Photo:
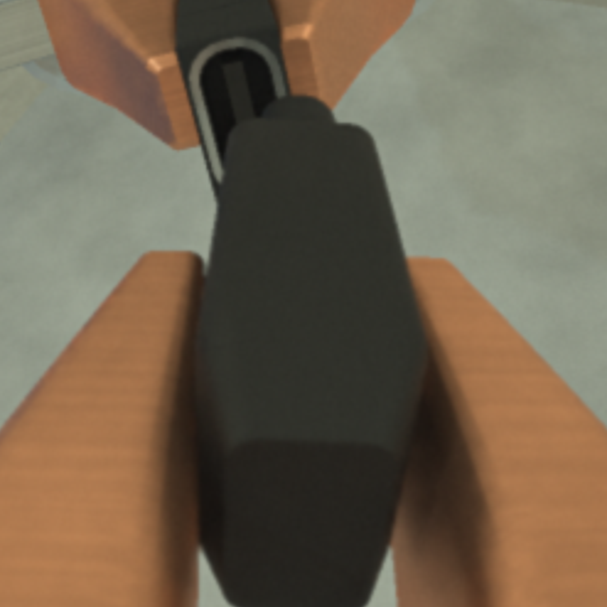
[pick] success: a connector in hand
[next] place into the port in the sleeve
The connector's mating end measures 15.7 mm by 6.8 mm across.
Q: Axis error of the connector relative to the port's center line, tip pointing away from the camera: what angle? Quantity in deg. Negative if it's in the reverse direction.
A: 3

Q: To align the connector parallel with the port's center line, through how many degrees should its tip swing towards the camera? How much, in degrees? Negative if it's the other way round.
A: 3

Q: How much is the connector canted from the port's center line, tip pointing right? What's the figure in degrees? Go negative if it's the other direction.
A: 5

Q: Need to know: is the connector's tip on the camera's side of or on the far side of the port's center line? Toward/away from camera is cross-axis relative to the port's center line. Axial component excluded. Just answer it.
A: Far side

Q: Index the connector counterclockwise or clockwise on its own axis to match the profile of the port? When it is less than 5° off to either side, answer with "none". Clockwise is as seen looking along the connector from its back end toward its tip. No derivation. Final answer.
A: Counterclockwise

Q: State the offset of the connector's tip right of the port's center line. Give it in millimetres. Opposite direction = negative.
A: 4

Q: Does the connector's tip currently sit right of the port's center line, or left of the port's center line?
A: Right

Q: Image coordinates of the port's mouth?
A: (245, 120)

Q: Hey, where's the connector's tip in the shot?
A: (295, 174)

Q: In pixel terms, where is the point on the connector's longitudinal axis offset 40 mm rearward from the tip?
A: (303, 474)

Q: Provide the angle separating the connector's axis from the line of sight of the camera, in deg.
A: 23°

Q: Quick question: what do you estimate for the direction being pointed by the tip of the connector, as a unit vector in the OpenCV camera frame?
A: [0.05, -0.61, 0.79]

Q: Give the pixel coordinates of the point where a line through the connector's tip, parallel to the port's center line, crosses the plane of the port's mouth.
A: (282, 121)

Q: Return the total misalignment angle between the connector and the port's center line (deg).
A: 6°
